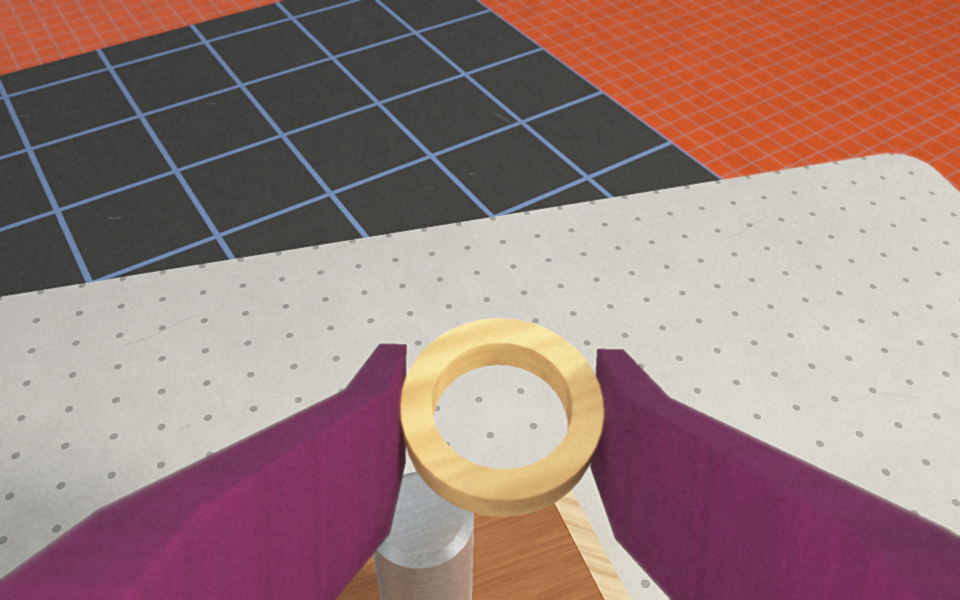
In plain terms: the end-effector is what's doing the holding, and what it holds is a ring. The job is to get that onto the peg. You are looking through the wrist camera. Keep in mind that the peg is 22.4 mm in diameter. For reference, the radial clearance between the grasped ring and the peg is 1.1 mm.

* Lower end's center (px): [500, 423]
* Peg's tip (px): [420, 513]
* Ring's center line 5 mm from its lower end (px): [501, 410]
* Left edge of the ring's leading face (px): [403, 424]
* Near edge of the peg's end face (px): [419, 554]
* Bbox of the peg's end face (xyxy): [376, 474, 464, 554]
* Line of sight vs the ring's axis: 26 degrees
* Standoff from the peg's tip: 31 mm
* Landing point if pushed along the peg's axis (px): [495, 506]
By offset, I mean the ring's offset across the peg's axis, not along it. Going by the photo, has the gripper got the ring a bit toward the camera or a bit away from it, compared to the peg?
A bit away from the camera, 1 mm.
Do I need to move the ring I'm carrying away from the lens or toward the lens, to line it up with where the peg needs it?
I need to move it toward the lens.
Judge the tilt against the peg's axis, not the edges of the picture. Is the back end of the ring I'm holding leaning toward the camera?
Yes.
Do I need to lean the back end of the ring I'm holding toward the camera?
No.
